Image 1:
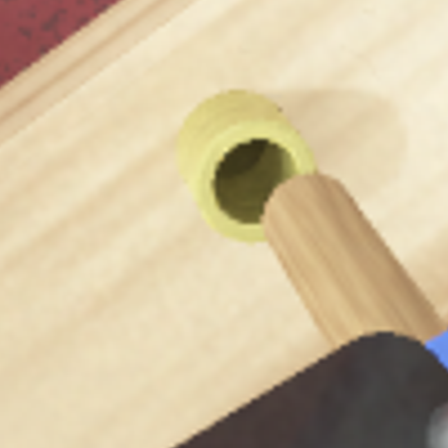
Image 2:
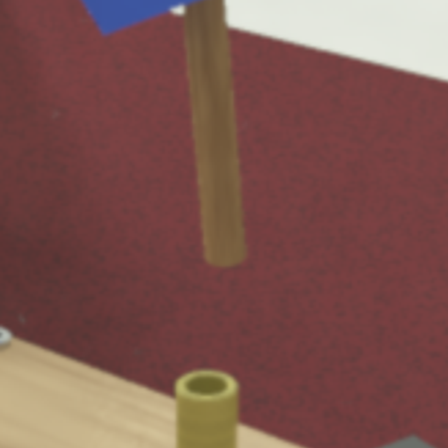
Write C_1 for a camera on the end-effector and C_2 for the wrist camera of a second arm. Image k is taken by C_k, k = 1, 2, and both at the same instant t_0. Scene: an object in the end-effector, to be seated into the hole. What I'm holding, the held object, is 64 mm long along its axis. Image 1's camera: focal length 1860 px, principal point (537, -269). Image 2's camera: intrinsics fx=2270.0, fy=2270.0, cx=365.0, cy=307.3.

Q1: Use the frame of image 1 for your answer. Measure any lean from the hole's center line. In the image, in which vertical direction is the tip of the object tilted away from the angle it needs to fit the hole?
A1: Up
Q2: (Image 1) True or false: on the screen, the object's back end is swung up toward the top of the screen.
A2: False
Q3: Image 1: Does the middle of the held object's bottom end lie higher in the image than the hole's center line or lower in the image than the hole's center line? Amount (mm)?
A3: higher, 2.9 mm
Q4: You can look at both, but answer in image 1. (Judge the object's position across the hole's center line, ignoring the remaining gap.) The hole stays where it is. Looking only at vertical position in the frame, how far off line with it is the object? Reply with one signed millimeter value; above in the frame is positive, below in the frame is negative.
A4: +2.9 mm
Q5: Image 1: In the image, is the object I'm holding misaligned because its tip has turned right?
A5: No
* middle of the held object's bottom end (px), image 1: (308, 217)
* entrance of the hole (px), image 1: (257, 182)
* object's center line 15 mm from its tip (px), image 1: (368, 309)
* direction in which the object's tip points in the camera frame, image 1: [-0.35, -0.11, 0.93]
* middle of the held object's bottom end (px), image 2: (225, 256)
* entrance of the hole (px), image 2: (206, 384)
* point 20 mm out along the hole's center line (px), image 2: (206, 265)
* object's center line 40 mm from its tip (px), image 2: (204, 6)
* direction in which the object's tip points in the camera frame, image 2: [0.04, 0.86, 0.50]
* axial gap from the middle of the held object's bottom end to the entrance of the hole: 21.0 mm
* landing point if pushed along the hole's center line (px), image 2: (224, 381)
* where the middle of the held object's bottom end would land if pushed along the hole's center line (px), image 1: (256, 144)
